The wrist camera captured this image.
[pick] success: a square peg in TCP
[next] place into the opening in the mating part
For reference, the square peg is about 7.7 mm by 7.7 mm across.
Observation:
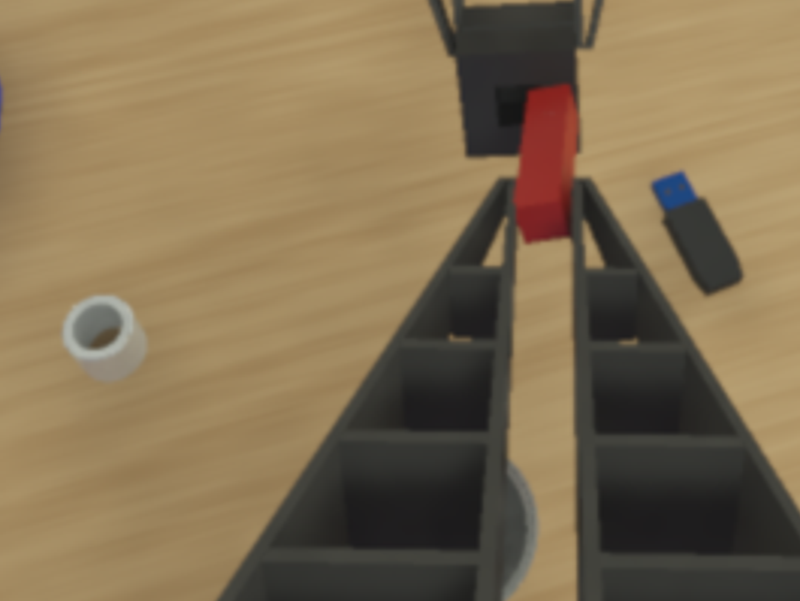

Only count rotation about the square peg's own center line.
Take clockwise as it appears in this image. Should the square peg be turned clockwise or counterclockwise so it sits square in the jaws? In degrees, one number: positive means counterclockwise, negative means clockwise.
-14

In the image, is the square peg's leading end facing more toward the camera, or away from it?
Away

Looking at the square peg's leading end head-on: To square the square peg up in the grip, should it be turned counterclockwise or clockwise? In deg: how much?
Counterclockwise, 14°
